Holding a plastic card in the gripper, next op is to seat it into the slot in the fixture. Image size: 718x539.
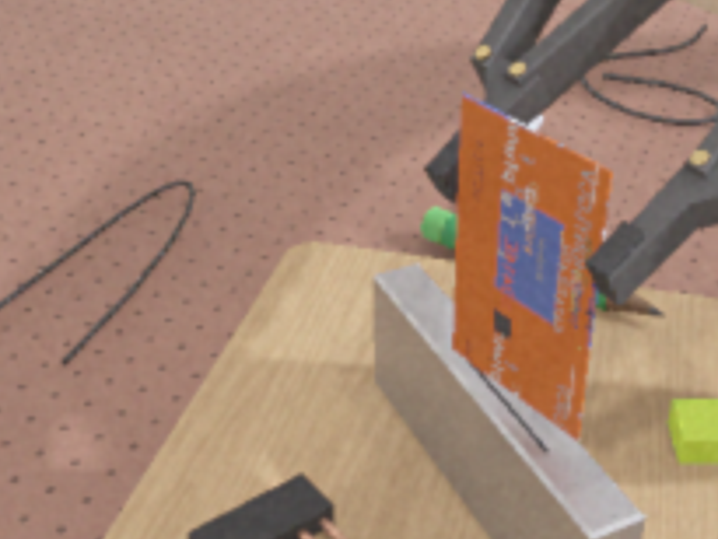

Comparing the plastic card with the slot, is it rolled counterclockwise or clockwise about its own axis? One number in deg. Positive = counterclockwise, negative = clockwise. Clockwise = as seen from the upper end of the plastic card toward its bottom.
13
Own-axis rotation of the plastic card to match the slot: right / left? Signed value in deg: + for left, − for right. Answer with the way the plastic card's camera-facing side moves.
13
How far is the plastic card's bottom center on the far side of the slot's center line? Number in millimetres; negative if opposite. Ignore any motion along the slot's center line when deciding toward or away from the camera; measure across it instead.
-5.3
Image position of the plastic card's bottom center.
(512, 393)
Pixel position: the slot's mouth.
(500, 396)
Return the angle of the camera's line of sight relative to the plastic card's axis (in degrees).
50
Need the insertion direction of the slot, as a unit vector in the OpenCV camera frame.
[-0.06, 0.82, 0.56]
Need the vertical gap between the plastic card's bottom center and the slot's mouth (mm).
6.2
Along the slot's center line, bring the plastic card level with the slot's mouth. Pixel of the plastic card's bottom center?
(511, 409)
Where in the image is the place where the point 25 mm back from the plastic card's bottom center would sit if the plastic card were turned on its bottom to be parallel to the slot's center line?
(517, 325)
